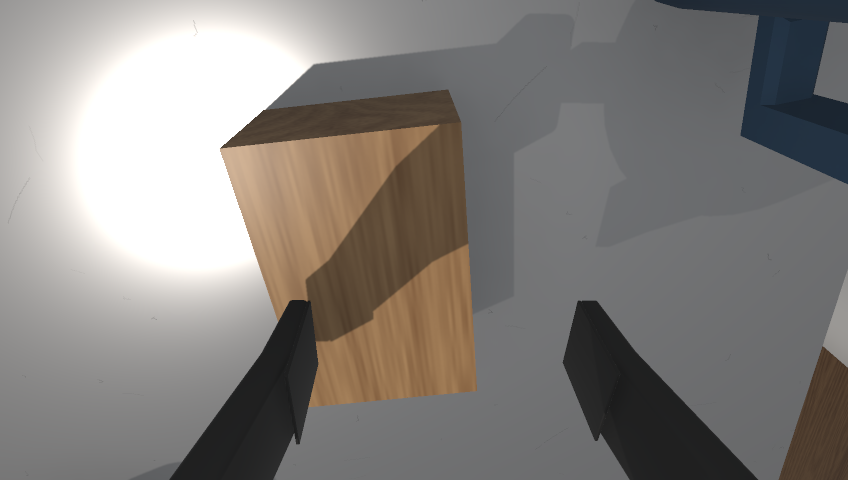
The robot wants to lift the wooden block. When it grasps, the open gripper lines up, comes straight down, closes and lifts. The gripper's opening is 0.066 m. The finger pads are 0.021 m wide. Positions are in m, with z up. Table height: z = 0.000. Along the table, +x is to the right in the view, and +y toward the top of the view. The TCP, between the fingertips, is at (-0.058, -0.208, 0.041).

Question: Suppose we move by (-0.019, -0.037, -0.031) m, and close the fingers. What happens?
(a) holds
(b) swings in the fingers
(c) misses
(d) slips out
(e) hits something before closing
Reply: a

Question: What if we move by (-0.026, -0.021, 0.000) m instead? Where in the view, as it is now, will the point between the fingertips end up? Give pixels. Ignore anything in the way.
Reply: (349, 392)
